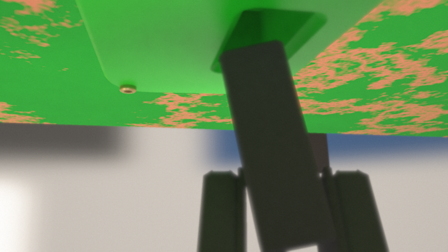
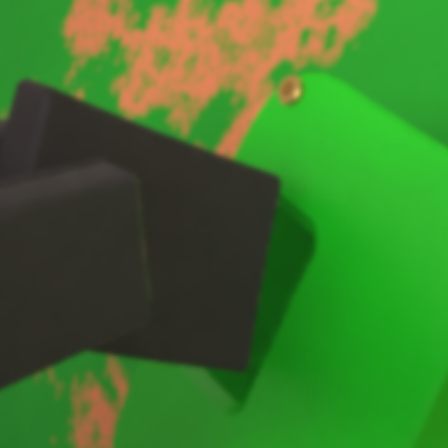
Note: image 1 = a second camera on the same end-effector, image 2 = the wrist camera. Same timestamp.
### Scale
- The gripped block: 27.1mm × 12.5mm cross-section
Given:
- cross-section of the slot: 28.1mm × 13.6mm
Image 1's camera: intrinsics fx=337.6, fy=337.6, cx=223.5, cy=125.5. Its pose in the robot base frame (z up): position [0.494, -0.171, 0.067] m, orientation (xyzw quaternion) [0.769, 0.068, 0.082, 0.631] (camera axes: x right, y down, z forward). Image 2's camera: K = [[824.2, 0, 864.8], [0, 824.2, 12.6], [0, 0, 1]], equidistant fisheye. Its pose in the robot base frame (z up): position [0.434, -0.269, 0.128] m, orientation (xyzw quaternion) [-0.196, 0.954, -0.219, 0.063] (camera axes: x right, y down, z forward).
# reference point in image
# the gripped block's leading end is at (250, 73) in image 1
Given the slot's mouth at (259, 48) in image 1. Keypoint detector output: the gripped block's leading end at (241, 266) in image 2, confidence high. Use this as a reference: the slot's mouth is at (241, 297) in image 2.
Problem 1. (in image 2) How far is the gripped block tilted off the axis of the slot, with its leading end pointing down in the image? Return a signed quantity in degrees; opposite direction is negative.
-4

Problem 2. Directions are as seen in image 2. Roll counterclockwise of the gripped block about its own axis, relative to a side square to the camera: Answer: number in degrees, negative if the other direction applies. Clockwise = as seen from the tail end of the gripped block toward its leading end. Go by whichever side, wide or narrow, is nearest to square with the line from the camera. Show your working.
Across its leading end, its midline runs from (226, 356) to (260, 175)
Square to the camera, that would run from (232, 359) to (255, 174)
So it's rolled about 6° clockwise
Final answer: -6

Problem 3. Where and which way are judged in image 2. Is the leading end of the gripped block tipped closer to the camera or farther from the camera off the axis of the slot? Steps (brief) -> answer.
If it were straight, the gripped block would be seen about 45° from end-on
It's seen about 54° from end-on
Its tail end leans 54 - 45 = 9° farther from the camera, so its leading end points closer to the camera
Final answer: closer

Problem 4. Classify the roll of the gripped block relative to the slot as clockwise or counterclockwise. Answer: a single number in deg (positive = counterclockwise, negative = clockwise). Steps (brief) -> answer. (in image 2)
Across its leading end, its midline runs from (226, 356) to (260, 175)
Matched to the slot, that would run from (214, 345) to (273, 183)
So it's rolled about 16° counterclockwise
Final answer: +16

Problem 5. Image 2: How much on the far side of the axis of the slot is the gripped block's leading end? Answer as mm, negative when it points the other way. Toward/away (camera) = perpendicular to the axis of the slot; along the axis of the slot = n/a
-2.6

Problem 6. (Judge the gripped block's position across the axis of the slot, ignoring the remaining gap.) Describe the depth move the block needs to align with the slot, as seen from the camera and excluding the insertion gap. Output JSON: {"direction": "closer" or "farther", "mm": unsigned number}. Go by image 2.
{"direction": "farther", "mm": 2.6}
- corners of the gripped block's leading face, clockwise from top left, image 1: (221, 51), (278, 38), (271, 89), (230, 98)
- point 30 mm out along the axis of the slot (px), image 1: (269, 190)
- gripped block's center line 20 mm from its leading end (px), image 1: (271, 158)
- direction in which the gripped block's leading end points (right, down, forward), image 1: [-0.20, -0.94, 0.28]
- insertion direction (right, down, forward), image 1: [-0.04, -0.98, 0.19]
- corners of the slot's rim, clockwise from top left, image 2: (256, 189), (311, 236), (232, 407), (180, 352)
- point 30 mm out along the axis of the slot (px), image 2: (80, 246)
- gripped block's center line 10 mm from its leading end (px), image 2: (183, 252)
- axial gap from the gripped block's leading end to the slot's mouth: 3.8 mm
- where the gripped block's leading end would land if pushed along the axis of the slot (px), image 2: (258, 271)
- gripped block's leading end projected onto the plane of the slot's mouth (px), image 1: (249, 57)

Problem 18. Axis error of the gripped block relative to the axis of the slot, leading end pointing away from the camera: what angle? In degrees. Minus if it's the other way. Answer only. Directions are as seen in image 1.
+4

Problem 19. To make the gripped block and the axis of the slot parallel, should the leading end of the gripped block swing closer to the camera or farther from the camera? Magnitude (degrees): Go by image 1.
4° closer
